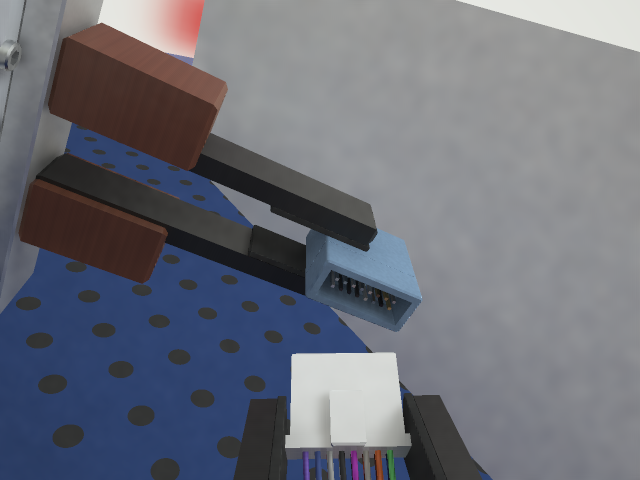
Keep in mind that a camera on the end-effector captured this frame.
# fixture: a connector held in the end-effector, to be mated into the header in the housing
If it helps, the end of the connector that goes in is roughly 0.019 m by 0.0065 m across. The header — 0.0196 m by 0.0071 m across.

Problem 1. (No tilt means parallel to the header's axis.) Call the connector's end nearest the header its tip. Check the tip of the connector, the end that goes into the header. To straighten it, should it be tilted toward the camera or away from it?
Away from it
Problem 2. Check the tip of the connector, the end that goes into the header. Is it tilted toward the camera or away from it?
Toward the camera
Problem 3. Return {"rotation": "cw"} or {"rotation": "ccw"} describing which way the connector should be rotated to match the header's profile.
{"rotation": "cw"}
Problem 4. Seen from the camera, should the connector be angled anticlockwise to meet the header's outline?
No
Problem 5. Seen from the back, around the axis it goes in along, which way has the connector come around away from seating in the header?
Counterclockwise
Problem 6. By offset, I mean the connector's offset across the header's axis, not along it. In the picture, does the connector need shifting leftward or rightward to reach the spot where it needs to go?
It needs shifting rightward.
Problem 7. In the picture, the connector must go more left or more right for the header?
More right
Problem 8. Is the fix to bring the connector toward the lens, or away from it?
Toward the lens, 1.8 mm.
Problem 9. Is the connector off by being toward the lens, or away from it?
Away from the lens, 1.8 mm.
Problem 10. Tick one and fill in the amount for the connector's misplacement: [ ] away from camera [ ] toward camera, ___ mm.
Away from camera, 1.8 mm
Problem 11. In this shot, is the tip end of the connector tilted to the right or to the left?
It's tilted to the right.
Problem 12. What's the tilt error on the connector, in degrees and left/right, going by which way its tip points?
2° right
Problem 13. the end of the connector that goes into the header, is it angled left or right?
right
